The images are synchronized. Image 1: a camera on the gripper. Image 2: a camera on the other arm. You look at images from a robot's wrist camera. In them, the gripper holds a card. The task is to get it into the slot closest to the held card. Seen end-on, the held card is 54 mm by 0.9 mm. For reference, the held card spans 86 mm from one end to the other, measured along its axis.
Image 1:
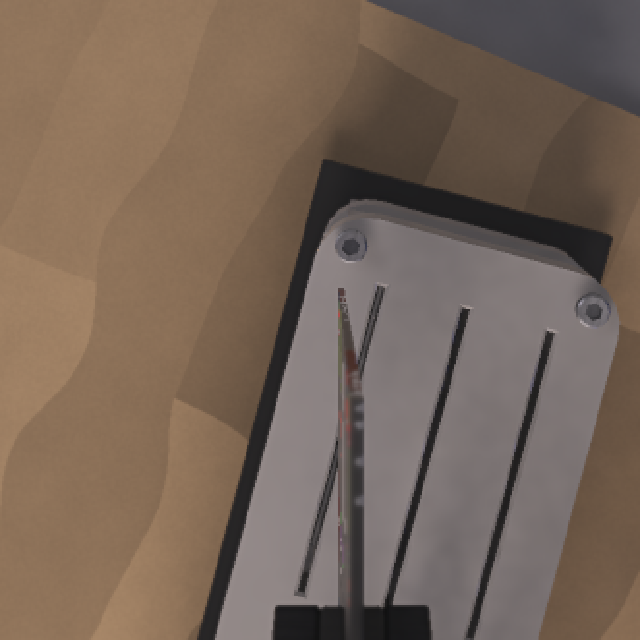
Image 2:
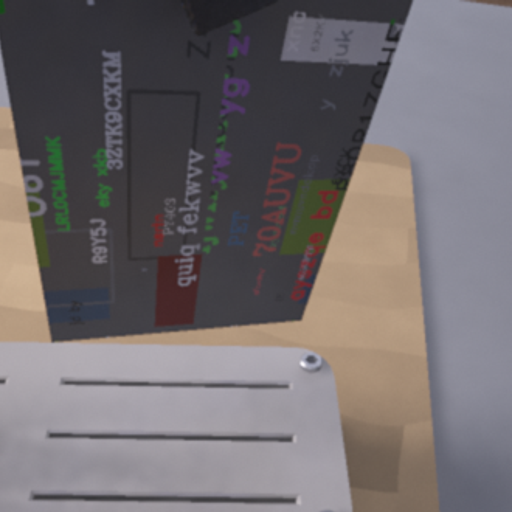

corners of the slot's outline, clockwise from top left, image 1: [376, 291], [383, 293], [306, 589], [298, 587]
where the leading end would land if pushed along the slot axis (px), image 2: [187, 383]
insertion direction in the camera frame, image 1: [0.03, 0.00, 1.00]
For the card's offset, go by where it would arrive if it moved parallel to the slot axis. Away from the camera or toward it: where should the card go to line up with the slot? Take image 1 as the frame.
Away from it
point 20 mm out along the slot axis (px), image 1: [336, 488]
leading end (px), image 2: [183, 330]
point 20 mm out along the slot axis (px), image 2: [170, 325]
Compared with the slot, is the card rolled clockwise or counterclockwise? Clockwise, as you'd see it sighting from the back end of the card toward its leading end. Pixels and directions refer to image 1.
counterclockwise
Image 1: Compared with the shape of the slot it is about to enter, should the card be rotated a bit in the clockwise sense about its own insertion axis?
Yes
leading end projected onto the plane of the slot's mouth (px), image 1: [345, 425]
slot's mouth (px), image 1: [341, 440]
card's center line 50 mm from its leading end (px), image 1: [347, 600]
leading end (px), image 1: [341, 467]
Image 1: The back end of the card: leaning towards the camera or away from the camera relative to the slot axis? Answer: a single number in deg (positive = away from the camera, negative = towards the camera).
-7.0
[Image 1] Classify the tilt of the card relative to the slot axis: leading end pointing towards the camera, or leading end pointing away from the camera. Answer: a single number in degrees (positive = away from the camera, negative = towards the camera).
7.0
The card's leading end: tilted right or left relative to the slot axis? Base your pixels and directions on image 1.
left
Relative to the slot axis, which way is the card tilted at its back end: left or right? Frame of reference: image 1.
right
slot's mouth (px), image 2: [176, 383]
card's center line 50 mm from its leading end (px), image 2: [209, 96]
